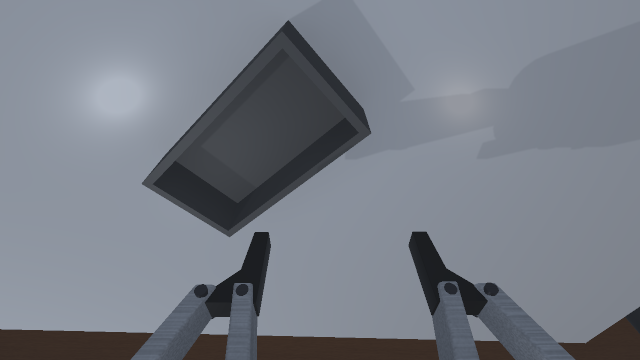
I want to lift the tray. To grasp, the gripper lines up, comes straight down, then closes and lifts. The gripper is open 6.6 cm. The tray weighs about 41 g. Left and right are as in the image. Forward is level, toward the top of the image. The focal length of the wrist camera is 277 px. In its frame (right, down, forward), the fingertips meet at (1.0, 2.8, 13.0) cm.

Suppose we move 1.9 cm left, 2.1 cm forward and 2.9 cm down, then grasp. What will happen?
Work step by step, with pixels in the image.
Open fingertips: (235, 168) and (365, 168)
Their height above the table: 2.3 cm
Way in: clear.
The fingers overlap it by 0.4 cm from their tips.
Width at the pads: 1.6 cm
Once gripped, the pads press on it head-on.
Weight: about 41 g
Center of mass: (255, 142), 3.0 cm horizontally from the middle of where it's gripped
The pads can hold that.
Answer: It's held firmly, and lifts cleanly.

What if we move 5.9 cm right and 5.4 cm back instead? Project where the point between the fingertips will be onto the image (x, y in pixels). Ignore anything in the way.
(435, 299)

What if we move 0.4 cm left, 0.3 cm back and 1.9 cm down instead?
(330, 215)

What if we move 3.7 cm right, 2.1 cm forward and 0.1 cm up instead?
(429, 208)

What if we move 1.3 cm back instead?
(339, 256)

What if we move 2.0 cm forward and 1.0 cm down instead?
(340, 193)

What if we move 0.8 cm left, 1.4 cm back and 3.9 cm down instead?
(322, 204)

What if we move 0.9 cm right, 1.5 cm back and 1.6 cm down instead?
(354, 235)

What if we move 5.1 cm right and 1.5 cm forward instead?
(458, 216)
